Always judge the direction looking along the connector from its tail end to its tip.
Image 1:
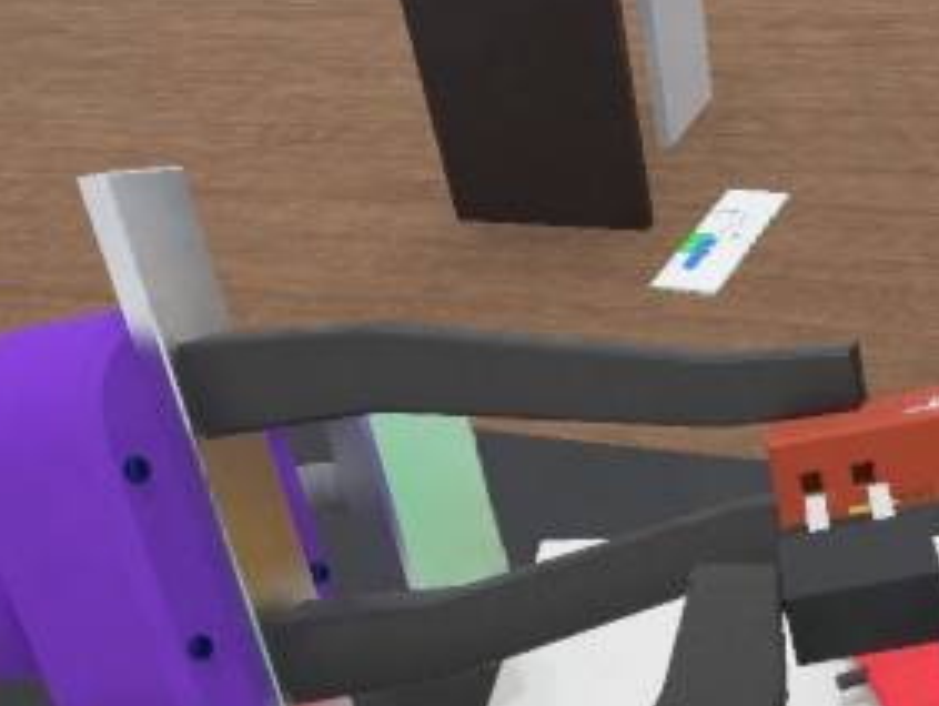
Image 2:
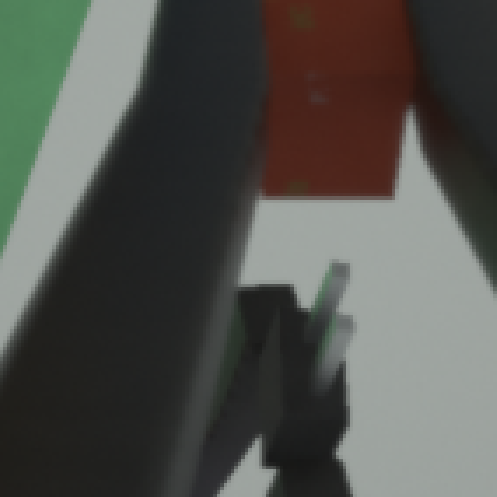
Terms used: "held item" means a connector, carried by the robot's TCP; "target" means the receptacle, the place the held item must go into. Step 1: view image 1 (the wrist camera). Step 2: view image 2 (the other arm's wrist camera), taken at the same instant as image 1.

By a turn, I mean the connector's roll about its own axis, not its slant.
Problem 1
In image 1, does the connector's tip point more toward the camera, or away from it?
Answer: away

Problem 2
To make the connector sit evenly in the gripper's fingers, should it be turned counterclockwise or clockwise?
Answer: clockwise
